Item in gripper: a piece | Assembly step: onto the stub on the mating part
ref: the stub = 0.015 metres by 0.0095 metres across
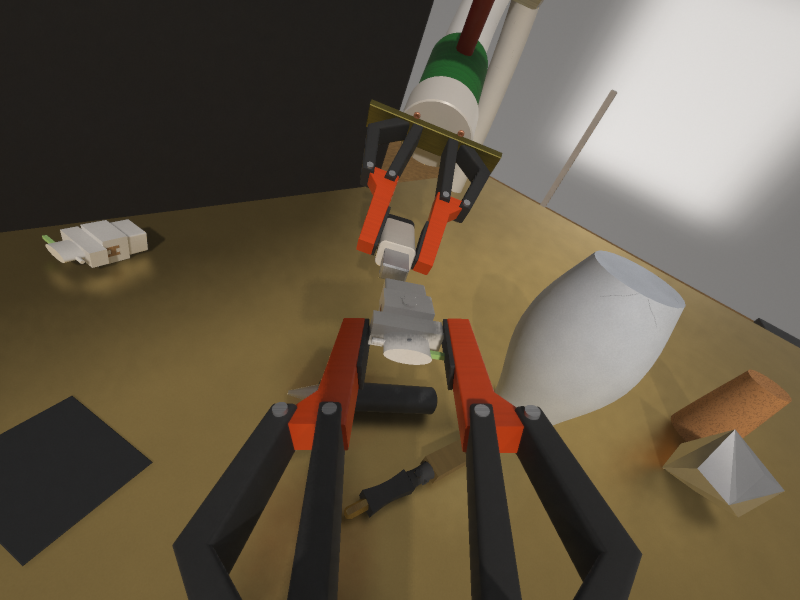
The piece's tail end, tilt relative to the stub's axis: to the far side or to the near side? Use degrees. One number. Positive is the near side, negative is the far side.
-1
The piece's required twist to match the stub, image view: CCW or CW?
CW
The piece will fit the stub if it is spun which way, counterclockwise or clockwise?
clockwise
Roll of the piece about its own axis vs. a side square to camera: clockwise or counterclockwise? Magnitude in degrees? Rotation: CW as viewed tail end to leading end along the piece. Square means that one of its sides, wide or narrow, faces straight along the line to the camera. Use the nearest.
Clockwise, 19°
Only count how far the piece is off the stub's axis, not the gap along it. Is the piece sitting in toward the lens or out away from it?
out
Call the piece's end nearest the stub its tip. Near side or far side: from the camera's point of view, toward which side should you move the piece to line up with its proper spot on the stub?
Near side
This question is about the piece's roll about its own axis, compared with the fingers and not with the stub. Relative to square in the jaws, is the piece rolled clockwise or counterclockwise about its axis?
Clockwise
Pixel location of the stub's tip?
[393, 274]
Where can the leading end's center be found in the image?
[401, 294]
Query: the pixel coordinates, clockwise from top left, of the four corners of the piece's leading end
[385, 277], [425, 285], [417, 309], [378, 302]
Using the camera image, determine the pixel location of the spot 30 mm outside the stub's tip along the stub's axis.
[391, 303]
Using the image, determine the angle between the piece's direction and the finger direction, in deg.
4°
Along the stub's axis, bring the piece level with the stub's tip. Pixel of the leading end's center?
[402, 280]
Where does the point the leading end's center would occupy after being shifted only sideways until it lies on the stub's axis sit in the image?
[392, 288]
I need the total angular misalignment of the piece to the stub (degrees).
4°
